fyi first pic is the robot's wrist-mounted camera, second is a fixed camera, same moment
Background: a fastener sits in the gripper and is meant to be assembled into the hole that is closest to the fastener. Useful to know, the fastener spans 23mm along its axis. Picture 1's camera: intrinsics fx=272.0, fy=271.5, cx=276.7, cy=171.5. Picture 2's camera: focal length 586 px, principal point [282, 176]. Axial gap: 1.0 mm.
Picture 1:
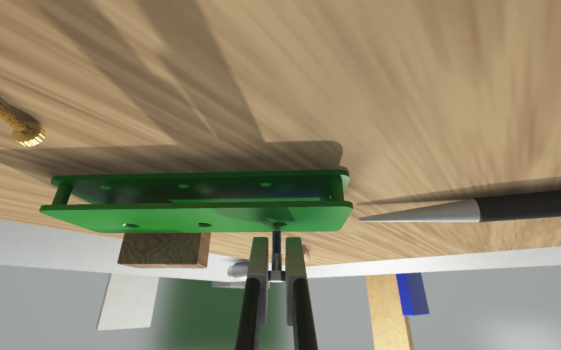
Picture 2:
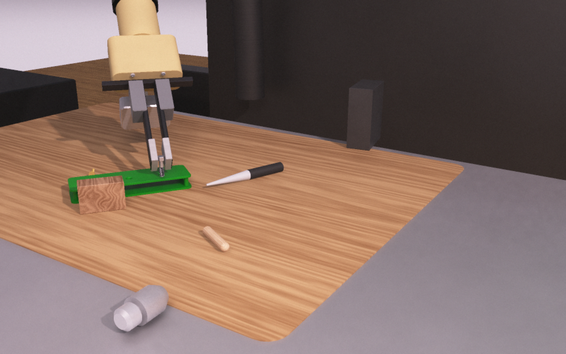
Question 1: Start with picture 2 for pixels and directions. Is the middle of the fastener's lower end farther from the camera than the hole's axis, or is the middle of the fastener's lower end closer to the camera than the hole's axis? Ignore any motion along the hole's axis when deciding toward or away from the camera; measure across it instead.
closer
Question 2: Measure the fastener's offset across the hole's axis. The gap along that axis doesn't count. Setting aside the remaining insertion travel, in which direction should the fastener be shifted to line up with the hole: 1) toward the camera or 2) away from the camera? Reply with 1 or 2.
2
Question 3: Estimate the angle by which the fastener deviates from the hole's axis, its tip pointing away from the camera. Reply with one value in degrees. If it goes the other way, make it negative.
0.0
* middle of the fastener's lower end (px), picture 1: [276, 231]
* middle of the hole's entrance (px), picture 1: [278, 224]
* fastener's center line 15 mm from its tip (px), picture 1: [276, 263]
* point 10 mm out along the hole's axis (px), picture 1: [278, 246]
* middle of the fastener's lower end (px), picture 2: [162, 176]
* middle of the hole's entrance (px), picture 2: [161, 174]
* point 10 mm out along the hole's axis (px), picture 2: [161, 165]
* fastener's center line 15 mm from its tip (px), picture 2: [161, 163]
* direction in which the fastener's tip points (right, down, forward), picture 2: [-0.01, 0.94, 0.34]
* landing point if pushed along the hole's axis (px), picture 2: [162, 177]
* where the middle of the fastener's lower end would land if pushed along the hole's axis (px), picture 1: [276, 229]
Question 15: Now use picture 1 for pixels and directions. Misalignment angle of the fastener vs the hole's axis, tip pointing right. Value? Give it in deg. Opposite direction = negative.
0.0
